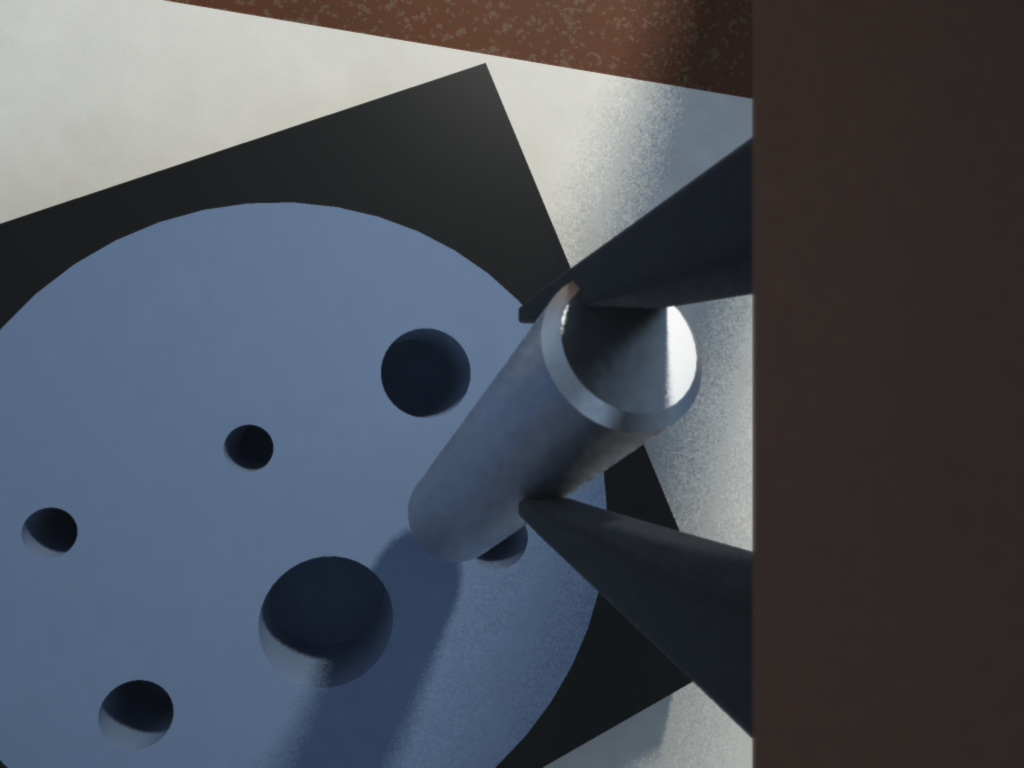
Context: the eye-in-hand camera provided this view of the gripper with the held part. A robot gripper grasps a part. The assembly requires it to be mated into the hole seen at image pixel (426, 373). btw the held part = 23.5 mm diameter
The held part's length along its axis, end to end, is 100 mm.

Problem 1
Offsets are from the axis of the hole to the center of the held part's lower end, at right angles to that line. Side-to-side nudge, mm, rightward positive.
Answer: -5.2 mm

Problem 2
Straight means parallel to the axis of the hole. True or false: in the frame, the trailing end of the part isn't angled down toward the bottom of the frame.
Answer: True

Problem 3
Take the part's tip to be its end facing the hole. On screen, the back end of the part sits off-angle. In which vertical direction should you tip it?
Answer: Down

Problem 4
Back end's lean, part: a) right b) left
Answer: a

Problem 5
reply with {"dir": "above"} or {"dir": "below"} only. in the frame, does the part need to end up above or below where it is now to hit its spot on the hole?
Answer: {"dir": "above"}

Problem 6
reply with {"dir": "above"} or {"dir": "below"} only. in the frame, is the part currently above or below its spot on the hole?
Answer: {"dir": "below"}
